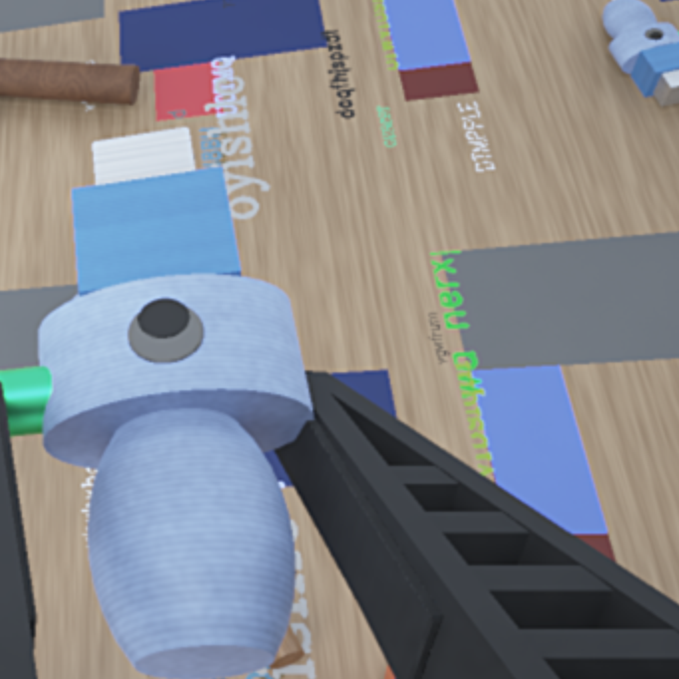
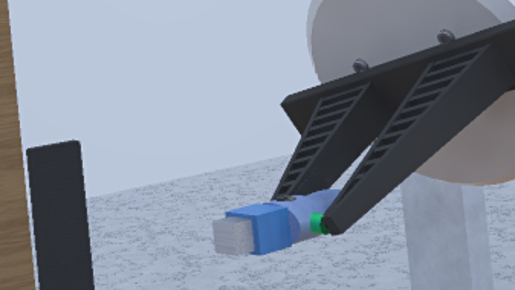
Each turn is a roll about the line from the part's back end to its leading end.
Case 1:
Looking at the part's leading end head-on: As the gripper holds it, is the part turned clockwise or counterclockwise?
Clockwise
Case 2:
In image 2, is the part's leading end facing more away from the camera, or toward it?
Toward
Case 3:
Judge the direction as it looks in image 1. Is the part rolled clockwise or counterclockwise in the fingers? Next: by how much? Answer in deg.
14° counterclockwise
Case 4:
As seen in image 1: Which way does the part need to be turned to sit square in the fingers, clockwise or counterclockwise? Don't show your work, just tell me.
Clockwise
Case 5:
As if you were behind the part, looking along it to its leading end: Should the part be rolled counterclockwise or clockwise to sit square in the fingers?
Clockwise
